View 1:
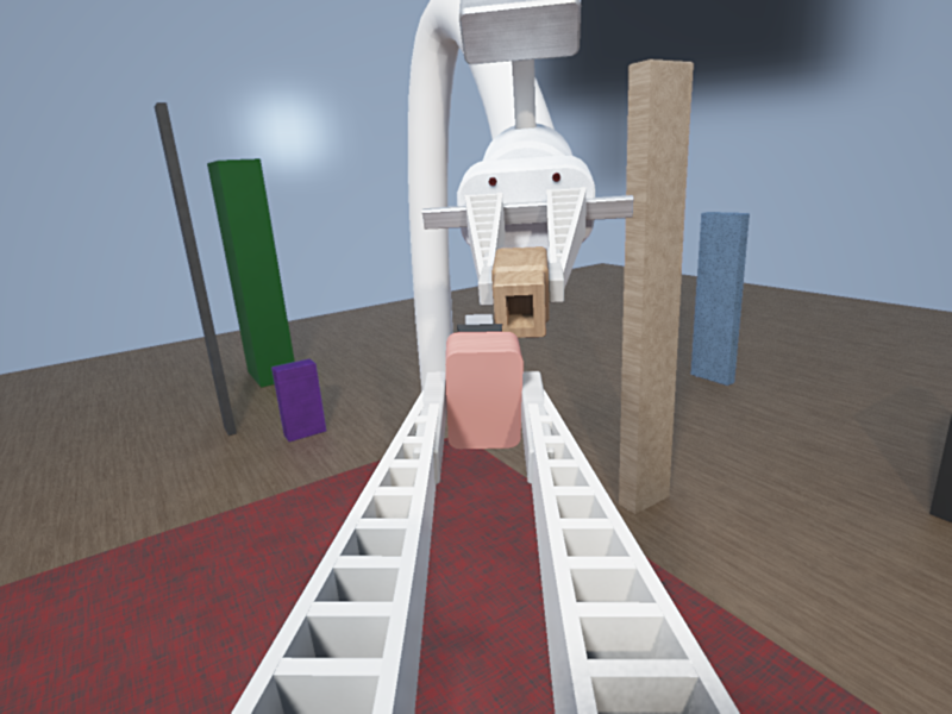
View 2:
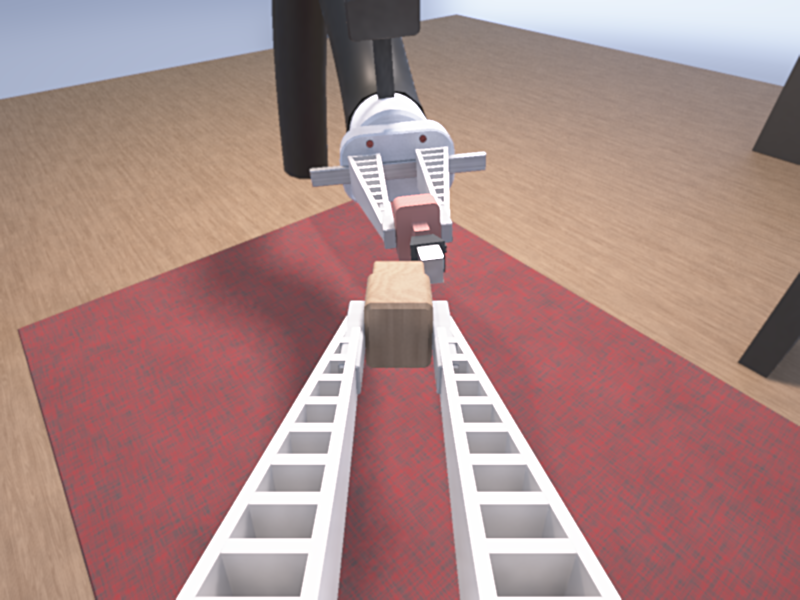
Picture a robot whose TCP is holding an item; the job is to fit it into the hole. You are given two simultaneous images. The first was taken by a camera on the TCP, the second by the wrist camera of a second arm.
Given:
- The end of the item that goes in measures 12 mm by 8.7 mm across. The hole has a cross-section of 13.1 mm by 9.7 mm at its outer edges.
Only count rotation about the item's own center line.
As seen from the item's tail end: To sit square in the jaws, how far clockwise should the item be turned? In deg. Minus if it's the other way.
0
